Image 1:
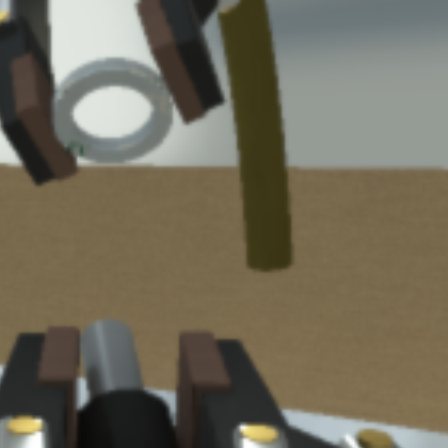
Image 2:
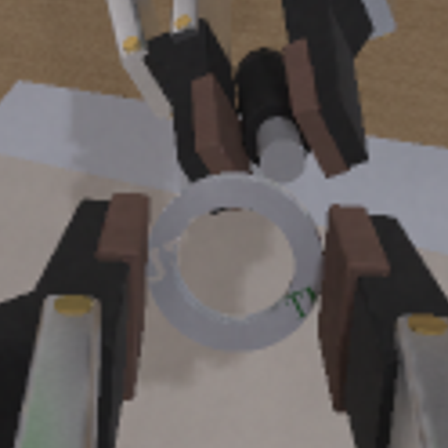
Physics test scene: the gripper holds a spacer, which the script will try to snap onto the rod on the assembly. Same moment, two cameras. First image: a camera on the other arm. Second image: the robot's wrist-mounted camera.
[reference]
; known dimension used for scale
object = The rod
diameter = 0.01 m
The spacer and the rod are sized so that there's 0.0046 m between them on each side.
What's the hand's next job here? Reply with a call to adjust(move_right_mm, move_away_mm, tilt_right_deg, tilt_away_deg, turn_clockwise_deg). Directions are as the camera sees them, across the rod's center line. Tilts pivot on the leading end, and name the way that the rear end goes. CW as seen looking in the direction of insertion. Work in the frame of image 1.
adjust(-10.9, 5.0, -6, 6, 0)

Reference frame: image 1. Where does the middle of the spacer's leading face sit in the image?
(113, 119)

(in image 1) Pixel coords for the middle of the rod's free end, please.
(106, 338)

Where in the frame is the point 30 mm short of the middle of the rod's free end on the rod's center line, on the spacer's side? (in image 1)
(87, 236)

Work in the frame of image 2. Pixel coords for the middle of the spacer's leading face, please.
(236, 258)

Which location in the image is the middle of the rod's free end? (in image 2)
(283, 161)

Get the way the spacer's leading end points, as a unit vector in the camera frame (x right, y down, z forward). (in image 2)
[0.14, -0.18, 0.97]

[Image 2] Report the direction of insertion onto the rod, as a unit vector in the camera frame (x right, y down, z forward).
[0.02, -0.27, 0.96]

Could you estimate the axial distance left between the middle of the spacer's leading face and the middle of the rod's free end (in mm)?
63.6 mm

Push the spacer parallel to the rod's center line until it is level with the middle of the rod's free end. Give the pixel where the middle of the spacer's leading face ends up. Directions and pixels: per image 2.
(229, 149)

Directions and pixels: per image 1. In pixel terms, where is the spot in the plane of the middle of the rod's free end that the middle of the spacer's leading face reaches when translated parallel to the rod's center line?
(160, 307)

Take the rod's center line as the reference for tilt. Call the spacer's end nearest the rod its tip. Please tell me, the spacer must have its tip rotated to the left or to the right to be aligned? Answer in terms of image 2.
To the left.

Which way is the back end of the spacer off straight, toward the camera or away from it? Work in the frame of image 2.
Toward the camera, by 6°.

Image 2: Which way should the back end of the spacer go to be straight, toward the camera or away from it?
Away from the camera, by 6°.
